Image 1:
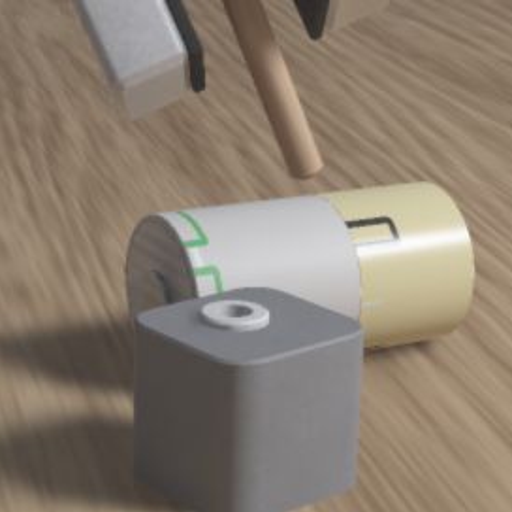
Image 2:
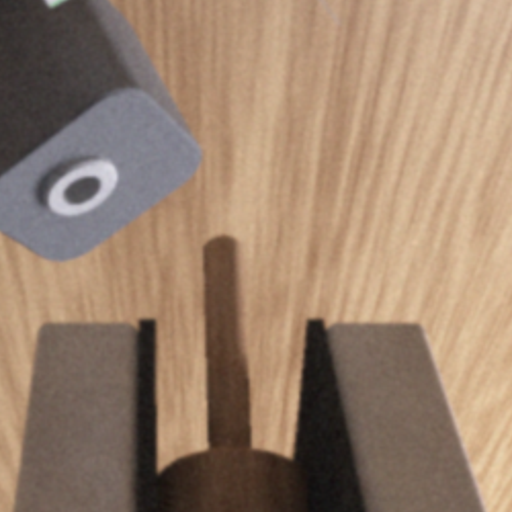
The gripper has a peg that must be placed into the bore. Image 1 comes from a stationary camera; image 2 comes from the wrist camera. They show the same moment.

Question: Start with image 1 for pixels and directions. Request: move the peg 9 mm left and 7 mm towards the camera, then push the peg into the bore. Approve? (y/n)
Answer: No. Swing the peg's tail end 22.6° right and 5.7° away from the camera, pivoting on its tip. Then make that move, and slide it straight in.
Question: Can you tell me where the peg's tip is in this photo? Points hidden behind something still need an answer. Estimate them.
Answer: [308, 174]
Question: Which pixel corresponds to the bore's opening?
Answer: [234, 310]
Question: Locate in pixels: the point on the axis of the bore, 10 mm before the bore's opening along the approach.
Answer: [236, 237]
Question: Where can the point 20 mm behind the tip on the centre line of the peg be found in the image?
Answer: [254, 34]
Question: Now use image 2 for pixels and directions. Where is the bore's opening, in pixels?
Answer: [82, 190]
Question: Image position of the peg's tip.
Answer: [223, 242]
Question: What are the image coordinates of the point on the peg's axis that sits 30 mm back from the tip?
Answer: [231, 490]
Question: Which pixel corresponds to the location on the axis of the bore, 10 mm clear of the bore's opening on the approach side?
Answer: [113, 254]
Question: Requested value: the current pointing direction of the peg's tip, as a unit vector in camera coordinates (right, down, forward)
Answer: [0.00, -0.90, 0.43]
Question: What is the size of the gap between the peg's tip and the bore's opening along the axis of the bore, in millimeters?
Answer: 17 mm
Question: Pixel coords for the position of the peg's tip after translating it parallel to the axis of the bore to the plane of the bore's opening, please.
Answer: [163, 134]
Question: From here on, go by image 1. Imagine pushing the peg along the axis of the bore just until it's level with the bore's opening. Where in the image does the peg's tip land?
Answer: [303, 295]
